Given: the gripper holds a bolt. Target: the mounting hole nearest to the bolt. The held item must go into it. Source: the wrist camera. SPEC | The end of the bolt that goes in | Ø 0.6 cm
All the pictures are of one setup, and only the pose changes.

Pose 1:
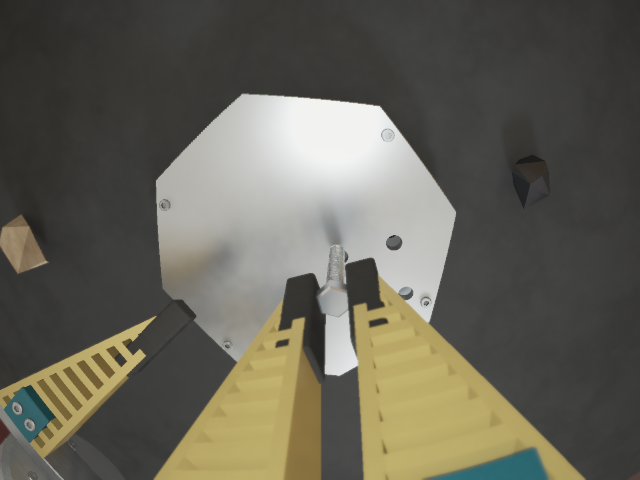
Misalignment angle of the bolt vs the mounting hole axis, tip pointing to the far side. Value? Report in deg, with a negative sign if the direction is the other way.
+1.5
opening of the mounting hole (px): (340, 256)
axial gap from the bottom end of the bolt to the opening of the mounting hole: 2.1 mm

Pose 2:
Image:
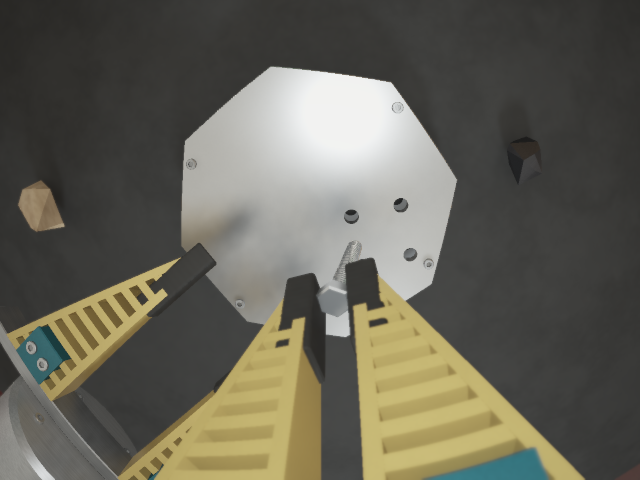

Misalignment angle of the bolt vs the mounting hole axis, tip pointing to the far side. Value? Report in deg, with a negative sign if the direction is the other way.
-1.8
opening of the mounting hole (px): (351, 216)
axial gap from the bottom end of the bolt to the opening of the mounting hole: 21.2 mm

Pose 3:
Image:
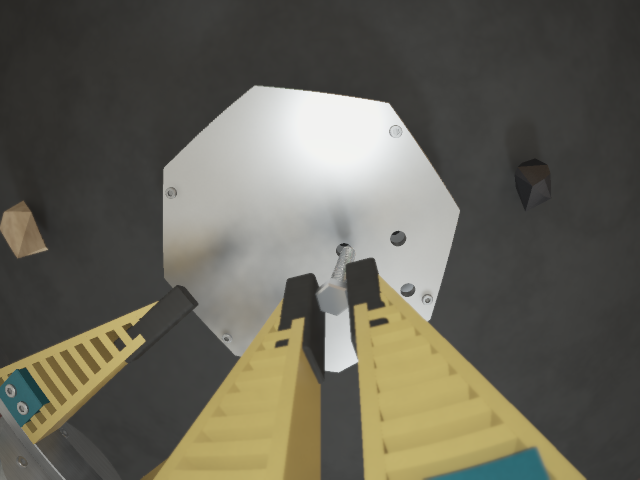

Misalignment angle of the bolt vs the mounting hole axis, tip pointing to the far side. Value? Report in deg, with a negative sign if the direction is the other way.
+2.4
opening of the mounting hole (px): (344, 250)
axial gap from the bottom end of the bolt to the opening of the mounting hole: 4.2 mm

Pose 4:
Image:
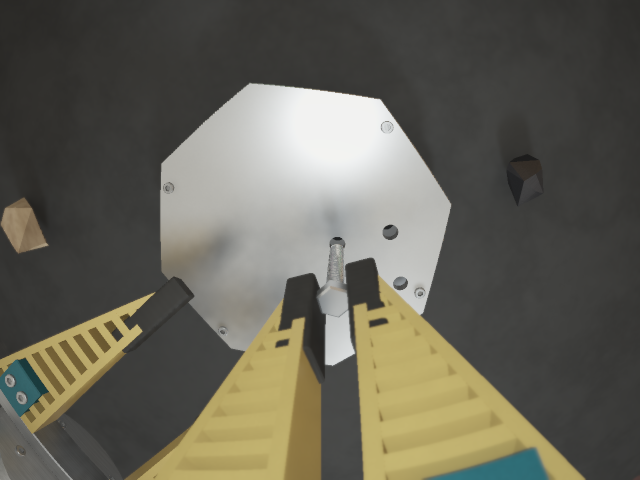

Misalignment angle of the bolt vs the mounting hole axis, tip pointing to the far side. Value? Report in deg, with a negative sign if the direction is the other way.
0.0
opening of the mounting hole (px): (337, 244)
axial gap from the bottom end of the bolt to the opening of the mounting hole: 7.5 mm

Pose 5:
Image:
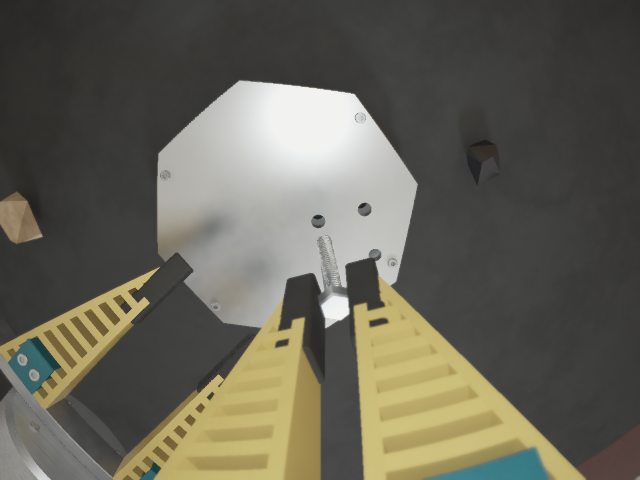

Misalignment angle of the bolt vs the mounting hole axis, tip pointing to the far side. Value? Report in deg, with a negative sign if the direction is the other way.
-7.5
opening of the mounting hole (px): (318, 221)
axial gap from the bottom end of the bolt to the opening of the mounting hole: 29.9 mm

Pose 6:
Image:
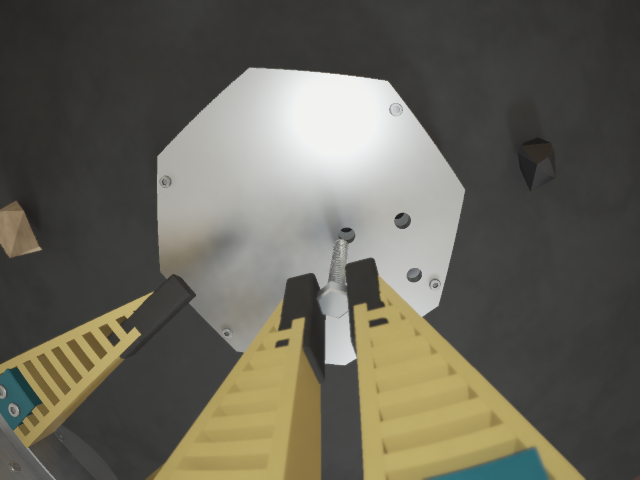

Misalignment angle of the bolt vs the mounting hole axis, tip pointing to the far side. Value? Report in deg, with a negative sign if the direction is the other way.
-3.9
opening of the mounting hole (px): (346, 235)
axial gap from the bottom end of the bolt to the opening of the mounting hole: 0.4 mm

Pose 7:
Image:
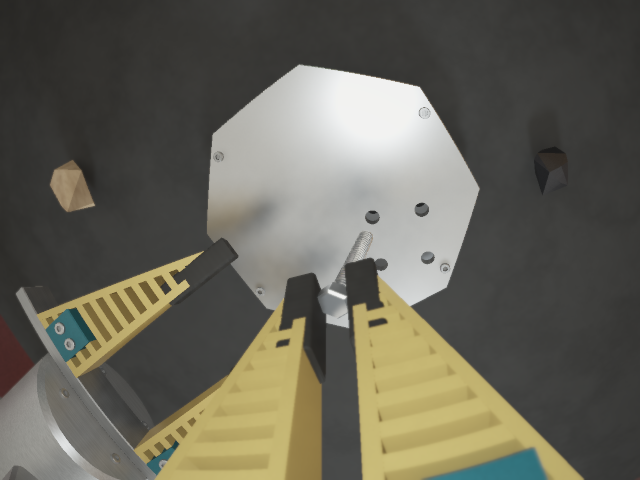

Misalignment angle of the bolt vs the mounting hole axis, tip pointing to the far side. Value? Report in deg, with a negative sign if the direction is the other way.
-7.5
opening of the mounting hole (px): (372, 217)
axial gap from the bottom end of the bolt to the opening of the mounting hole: 25.2 mm
